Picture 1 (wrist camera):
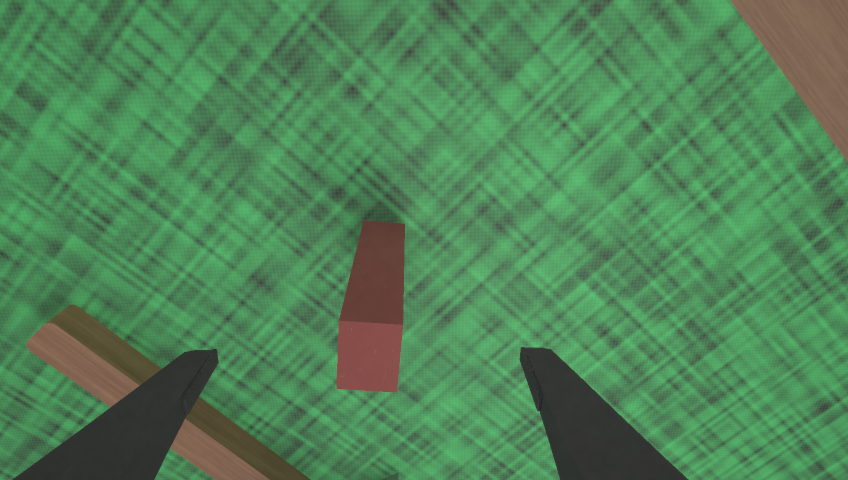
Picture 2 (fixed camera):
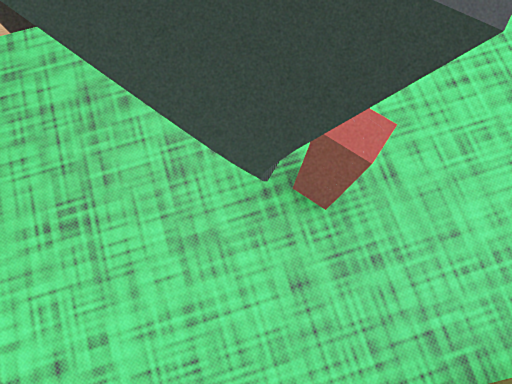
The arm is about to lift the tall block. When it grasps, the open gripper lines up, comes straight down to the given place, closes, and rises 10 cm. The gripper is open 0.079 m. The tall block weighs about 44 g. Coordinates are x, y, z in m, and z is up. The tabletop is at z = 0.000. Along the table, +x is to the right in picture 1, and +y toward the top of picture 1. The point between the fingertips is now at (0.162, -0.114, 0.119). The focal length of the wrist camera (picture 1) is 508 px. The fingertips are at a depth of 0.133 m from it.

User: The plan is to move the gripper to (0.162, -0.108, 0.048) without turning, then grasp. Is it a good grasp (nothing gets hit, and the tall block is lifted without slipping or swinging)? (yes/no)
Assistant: no
